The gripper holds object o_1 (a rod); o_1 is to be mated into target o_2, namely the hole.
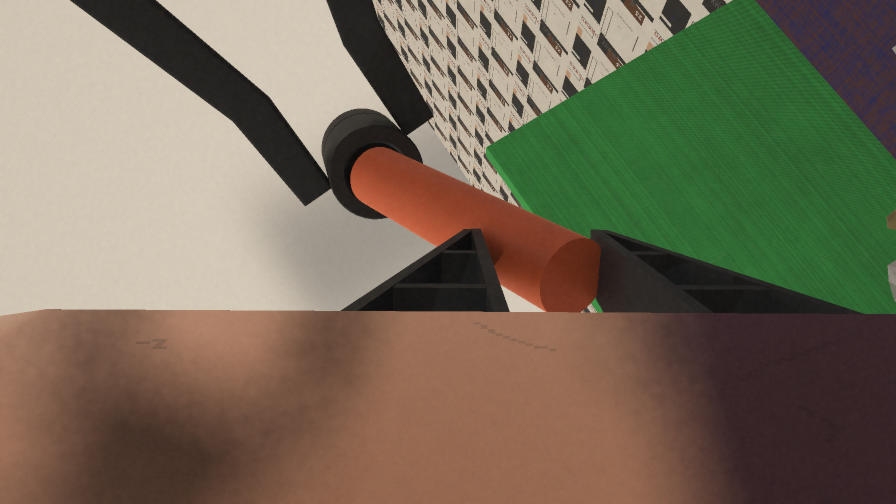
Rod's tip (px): (377, 176)
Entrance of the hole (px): (376, 173)
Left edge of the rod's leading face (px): (350, 180)
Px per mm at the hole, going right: 3.8
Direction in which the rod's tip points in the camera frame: [-0.53, -0.32, 0.79]

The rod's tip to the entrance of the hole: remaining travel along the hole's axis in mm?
Unclear from nearly end-on: roughly 10 to 32 mm. A look from the side would settle it.
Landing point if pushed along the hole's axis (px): (371, 166)
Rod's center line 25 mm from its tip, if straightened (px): (390, 198)

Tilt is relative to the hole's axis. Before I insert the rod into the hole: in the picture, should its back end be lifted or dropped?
Lifted

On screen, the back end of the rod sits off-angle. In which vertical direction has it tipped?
Down

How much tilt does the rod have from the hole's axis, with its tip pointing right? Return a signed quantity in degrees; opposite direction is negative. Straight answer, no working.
-21

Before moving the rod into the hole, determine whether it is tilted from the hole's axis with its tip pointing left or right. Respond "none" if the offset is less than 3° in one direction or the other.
Left

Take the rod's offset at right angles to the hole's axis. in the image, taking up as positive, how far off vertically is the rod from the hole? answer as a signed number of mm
+2 mm

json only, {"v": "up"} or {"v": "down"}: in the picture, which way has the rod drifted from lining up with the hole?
{"v": "up"}

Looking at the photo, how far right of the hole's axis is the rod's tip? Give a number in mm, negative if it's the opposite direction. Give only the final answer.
-1

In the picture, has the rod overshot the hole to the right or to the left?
It has overshot to the left.
